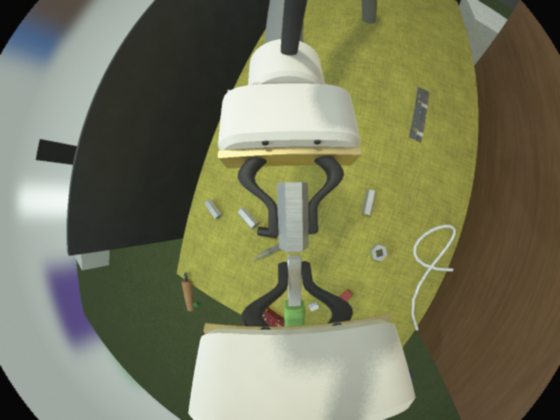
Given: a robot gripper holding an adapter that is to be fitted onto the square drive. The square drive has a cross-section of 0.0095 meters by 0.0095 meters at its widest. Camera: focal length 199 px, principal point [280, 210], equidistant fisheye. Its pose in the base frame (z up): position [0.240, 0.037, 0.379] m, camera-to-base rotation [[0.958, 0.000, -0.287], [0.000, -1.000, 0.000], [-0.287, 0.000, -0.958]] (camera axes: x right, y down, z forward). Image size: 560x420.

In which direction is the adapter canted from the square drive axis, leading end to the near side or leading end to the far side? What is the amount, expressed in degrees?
0.0°
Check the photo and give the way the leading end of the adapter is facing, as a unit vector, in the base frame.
[0.00, -0.99, -0.11]
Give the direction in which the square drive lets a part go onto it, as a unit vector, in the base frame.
[0.00, -0.99, -0.11]
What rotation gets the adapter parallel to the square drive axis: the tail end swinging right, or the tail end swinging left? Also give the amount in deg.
0.0°
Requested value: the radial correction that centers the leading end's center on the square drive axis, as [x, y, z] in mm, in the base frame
[0.0, 0.0, -0.2]
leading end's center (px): [294, 248]
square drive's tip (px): [294, 255]
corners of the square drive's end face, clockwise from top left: [288, 253], [299, 253], [300, 256], [288, 257]
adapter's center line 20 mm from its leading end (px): [293, 219]
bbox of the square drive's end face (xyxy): [288, 253, 300, 257]
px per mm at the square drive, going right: 1.4
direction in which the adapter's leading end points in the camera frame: [0.03, 0.99, 0.10]
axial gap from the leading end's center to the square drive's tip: 5.2 mm
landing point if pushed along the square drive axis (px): [294, 255]
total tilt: 0.0°
